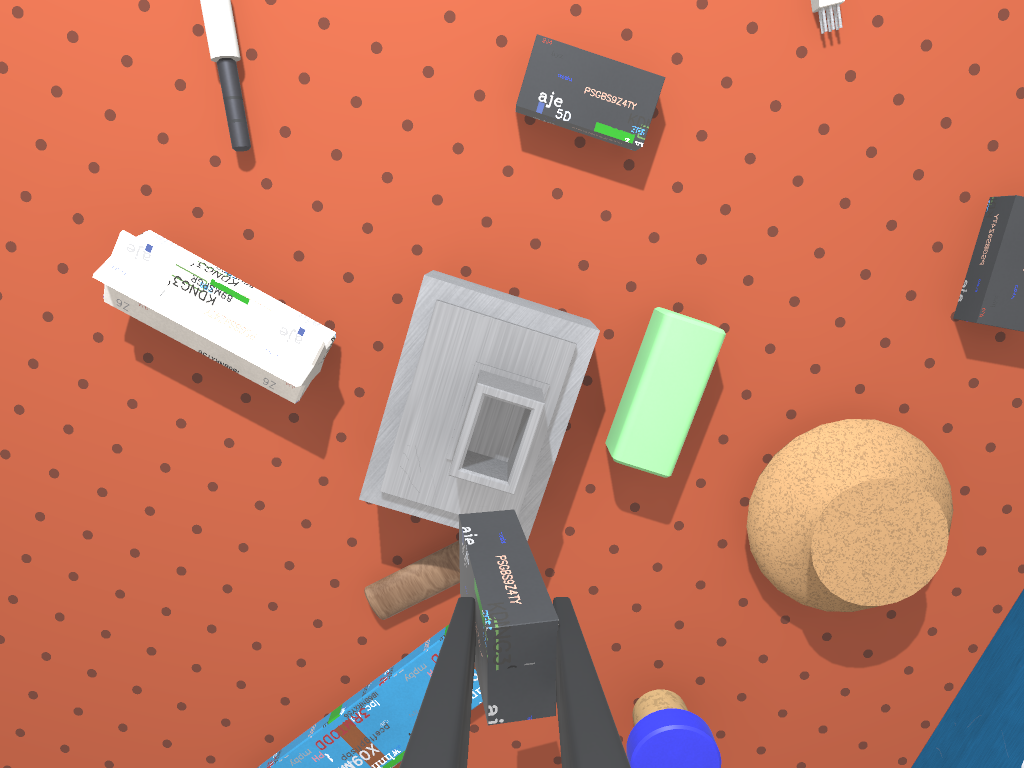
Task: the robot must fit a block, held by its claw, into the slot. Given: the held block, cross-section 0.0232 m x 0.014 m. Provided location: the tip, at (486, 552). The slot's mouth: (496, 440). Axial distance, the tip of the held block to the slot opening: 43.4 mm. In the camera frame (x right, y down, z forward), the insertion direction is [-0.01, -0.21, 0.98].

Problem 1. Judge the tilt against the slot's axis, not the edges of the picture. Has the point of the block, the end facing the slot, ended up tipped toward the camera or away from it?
Toward the camera
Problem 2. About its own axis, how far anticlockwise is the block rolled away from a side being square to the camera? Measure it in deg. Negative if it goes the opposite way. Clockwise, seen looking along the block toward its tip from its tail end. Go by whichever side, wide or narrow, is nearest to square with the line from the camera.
-14
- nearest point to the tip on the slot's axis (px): (493, 489)
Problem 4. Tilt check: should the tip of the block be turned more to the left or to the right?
right
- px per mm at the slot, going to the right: 3.3
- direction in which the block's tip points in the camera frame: [-0.19, -0.31, 0.93]
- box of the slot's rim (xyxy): [461, 396, 531, 482]
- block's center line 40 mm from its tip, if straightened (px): (481, 638)
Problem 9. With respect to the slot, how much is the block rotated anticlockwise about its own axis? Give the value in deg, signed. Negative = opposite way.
18
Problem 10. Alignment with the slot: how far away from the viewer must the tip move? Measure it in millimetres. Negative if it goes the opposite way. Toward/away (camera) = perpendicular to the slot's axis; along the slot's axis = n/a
-17.0
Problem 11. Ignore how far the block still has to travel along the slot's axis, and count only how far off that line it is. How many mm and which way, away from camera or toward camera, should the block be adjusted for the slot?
17.0 mm toward the camera.
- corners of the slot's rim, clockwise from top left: (484, 396), (531, 410), (507, 482), (461, 468)
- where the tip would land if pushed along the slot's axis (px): (490, 492)
